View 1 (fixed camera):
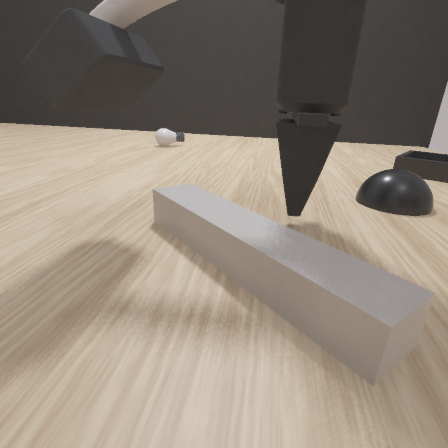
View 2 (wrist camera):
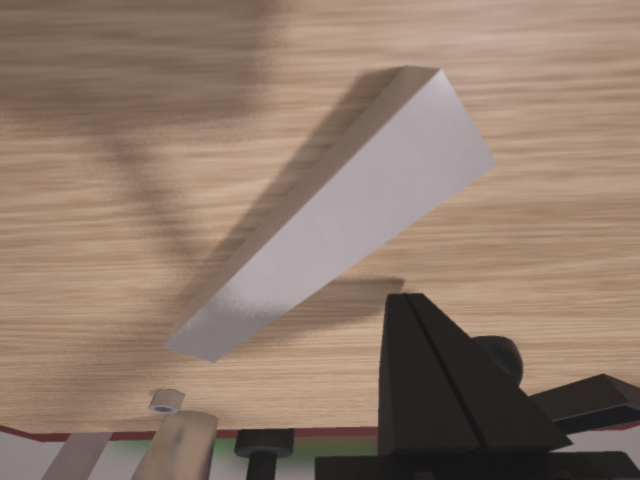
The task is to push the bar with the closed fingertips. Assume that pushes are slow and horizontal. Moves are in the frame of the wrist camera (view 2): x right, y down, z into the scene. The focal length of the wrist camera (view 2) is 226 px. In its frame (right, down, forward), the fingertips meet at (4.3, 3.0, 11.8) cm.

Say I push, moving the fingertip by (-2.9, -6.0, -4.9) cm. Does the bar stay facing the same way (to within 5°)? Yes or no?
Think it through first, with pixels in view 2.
The push goes from (403, 297) to (367, 139).
In view 2, it goes mostly up.
The center of mass is at (277, 265).
The push's line passes right of the center of mass.
Pushing up, right of the center of mass, turns it counterclockwise.
Answer: No

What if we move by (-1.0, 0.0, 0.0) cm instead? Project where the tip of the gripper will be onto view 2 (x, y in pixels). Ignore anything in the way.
(383, 297)
